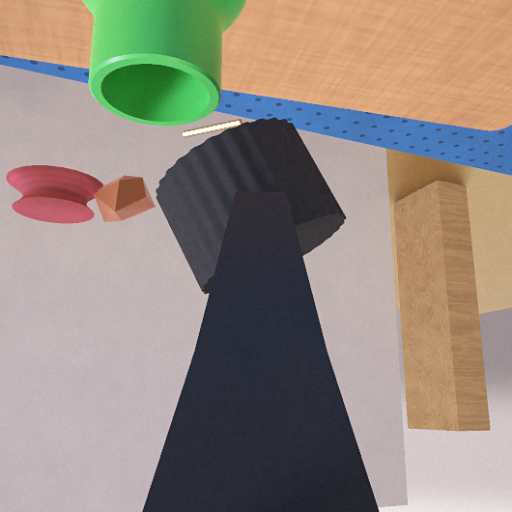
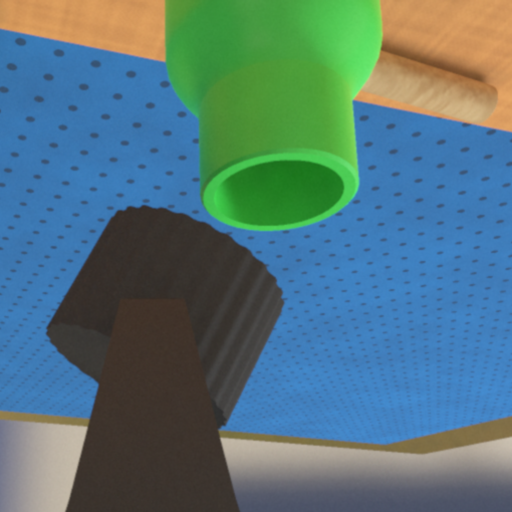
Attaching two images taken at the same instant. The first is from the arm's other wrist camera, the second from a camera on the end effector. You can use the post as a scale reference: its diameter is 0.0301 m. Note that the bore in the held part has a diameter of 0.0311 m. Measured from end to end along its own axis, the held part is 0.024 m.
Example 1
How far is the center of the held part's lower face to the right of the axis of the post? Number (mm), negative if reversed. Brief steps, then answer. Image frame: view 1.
Leading end at (227, 166), post at (156, 95)
Gap along the axis ≈ 16.5 mm
Pushed straight on, it lands at (228, 101)
Its miss has a component of 72.5 px right
Scale that way ≈ 4.32 px/mm
Offset = 72.5 / 4.32 = 16.8 mm
Answer: 16.8
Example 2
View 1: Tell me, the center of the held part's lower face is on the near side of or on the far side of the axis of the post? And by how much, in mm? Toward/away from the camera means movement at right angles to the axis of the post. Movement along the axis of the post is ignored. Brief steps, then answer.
View 1: leading end at (227, 166), post at (156, 95)
View 2: leading end at (194, 268), post at (278, 195)
Let g be the gap along the axis, d the offset away from view 1's camera, and s the offset to the right in view 1
s ≈ 16.8 mm
In view 1 it looks 13.9 mm out along the axis: 0.86 g + 0.51 d - 0.04 s = 13.9
In view 2 it looks 11.4 mm out along the axis: 0.87 g - 0.46 d - 0.16 s = 11.4
Solving: g = 16.5 mm, d = 0.7 mm
Answer: 0.7 mm to the far side
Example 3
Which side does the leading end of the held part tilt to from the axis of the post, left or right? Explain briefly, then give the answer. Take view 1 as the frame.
Leading end at (227, 166)
10 mm back along its center line: (246, 203)
If it were straight, that would be at (226, 207)
The difference has a component of 20.1 px right
At about 4.44 px/mm, that's 20.1 / 4.44 = 4.5 mm
Its back end leans asin(4.5 / 10) = 27° that way, so its leading end points left
Answer: Left
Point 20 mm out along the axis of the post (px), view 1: (151, 175)
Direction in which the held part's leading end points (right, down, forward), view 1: [-0.45, -0.87, 0.20]
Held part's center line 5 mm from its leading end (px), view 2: (182, 291)
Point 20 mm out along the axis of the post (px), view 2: (283, 292)
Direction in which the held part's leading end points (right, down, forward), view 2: [0.45, -0.86, 0.25]
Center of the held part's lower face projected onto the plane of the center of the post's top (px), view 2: (193, 188)
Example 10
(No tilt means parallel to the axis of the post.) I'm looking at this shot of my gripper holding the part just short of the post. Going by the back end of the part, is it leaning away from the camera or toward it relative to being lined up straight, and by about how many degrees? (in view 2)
Toward the camera, 5°
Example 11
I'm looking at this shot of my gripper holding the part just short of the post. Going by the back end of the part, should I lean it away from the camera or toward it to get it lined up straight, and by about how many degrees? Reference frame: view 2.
Away from the camera, 5°
